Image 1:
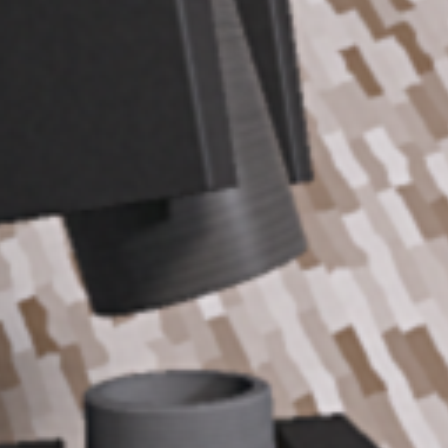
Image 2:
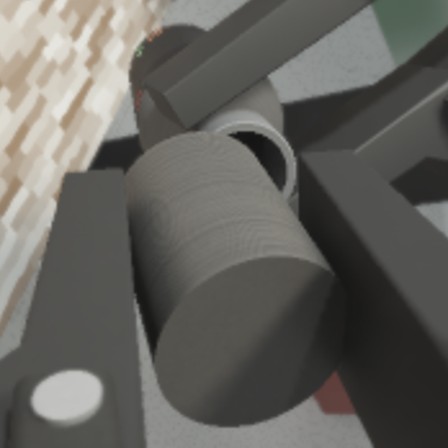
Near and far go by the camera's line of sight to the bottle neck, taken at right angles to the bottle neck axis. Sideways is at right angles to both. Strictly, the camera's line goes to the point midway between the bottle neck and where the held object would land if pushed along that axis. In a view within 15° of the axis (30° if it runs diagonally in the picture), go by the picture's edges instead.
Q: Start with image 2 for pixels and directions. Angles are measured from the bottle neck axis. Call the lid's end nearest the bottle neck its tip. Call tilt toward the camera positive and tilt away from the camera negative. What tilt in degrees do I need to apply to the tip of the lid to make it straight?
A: -15°
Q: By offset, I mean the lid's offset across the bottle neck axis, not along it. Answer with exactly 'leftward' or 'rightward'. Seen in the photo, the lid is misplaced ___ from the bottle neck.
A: leftward
